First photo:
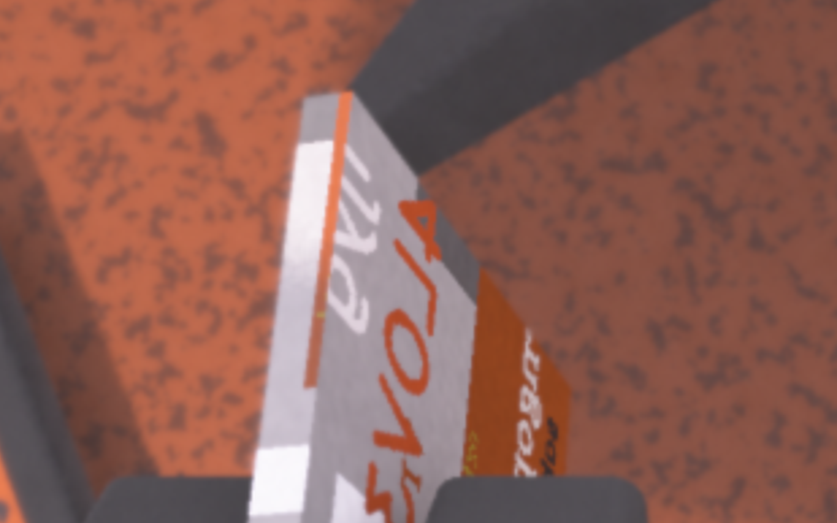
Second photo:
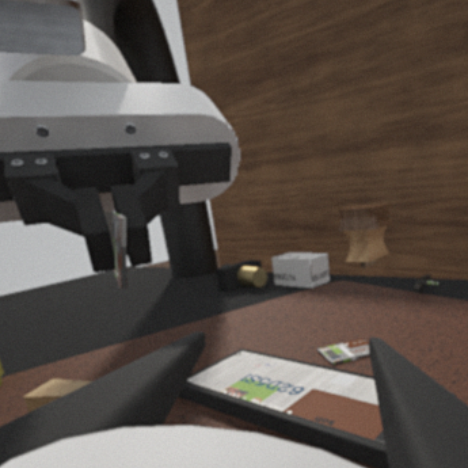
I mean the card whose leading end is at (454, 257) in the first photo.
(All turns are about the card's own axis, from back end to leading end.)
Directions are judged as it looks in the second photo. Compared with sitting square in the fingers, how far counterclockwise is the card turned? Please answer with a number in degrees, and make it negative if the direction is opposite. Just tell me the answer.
-10.7

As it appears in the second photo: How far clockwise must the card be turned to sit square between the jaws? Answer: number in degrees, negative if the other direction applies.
-10.7

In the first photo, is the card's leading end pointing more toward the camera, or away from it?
away
